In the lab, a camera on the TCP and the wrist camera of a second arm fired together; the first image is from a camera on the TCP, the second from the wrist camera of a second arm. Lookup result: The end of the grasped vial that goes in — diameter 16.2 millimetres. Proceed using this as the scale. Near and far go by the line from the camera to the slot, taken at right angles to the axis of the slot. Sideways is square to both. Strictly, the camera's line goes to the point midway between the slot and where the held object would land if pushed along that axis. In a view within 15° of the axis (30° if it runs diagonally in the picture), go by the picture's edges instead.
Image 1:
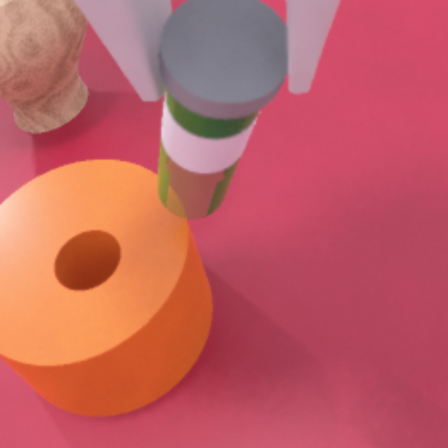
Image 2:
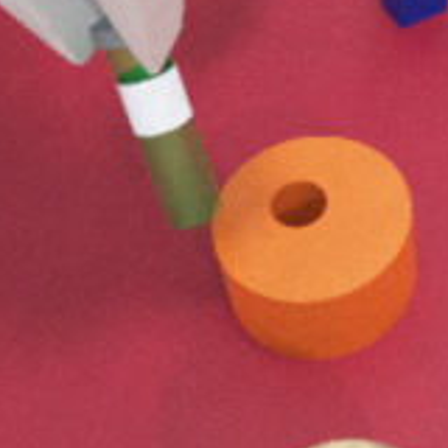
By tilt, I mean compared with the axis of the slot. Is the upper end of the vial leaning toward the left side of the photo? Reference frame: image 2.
Yes
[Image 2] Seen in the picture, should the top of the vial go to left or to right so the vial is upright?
right
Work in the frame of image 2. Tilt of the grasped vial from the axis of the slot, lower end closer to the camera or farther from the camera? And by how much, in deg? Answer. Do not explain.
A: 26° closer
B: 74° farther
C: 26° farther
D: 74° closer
A
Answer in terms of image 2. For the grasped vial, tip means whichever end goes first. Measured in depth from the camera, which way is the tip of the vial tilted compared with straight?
Toward the camera
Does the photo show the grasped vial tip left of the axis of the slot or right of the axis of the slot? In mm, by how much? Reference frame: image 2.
29.2 mm left
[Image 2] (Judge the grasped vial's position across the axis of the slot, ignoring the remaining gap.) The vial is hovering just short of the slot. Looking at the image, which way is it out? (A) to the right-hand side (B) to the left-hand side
B
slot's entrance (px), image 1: [87, 259]
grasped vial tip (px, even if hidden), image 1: [191, 187]
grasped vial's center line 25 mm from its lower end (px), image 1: [201, 144]
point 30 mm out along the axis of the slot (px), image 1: [40, 176]
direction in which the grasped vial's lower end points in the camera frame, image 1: [-0.29, 0.16, 0.94]
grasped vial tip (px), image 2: [196, 215]
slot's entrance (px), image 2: [298, 203]
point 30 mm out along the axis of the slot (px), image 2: [285, 138]
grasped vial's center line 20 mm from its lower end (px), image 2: [175, 154]
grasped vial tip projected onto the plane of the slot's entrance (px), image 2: [200, 227]
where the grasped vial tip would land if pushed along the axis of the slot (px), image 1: [196, 203]
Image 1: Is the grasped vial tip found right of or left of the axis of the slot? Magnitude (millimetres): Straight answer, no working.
29.1 mm right
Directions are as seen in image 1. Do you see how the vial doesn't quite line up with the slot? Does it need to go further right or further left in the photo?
It needs to go further left.
